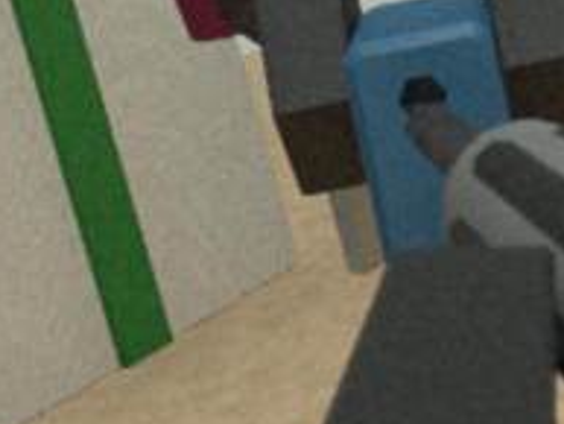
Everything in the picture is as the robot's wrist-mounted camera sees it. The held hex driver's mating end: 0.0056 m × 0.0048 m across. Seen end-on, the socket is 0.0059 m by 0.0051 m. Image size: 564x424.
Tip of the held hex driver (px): (427, 125)
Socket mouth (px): (423, 98)
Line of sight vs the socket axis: 11 degrees
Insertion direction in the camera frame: [-0.06, -0.14, 0.99]
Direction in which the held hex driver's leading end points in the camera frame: [-0.25, -0.07, 0.97]
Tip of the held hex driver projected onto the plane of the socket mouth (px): (430, 106)
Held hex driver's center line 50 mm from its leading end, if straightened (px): (411, 246)
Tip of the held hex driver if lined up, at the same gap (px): (420, 116)

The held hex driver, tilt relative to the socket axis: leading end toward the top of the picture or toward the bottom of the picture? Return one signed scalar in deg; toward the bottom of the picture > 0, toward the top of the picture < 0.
3

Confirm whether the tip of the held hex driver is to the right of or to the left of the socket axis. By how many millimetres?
Right, 0.8 mm

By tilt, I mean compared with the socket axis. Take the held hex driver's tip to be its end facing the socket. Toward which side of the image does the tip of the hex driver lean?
Left

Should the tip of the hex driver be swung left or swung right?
It should be swung right.

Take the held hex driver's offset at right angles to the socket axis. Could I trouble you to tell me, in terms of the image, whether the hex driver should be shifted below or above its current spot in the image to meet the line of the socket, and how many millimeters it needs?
Above, 1.0 mm

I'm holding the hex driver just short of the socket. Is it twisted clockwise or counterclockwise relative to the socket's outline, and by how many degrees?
Clockwise, 9 degrees.

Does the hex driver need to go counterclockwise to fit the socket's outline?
Yes
